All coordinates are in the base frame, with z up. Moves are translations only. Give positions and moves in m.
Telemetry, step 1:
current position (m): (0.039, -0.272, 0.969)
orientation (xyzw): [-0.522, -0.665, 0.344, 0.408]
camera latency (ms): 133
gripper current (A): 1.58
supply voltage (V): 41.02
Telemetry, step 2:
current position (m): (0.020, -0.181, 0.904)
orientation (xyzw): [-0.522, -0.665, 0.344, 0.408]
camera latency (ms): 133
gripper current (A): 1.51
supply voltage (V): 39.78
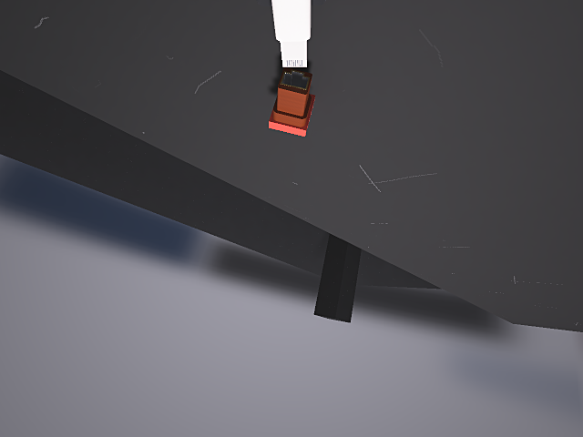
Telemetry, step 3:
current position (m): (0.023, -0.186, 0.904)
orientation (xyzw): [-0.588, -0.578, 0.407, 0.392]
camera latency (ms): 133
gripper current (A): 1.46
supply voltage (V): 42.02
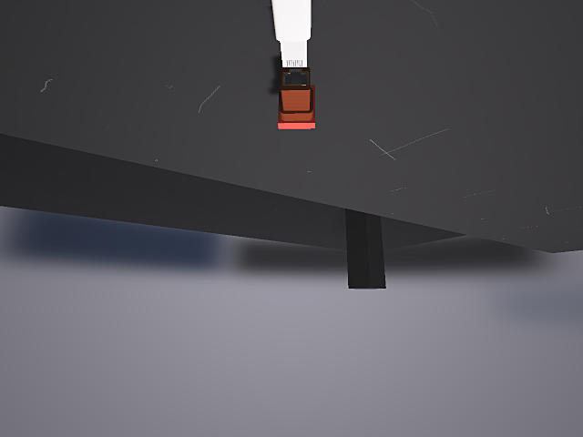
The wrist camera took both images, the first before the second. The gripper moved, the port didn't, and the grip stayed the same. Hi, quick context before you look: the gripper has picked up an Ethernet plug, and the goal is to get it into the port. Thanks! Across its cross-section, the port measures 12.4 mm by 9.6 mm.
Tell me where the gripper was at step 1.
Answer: (0.039, -0.272, 0.969)
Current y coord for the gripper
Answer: -0.186
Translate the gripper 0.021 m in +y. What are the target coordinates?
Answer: (0.023, -0.165, 0.904)
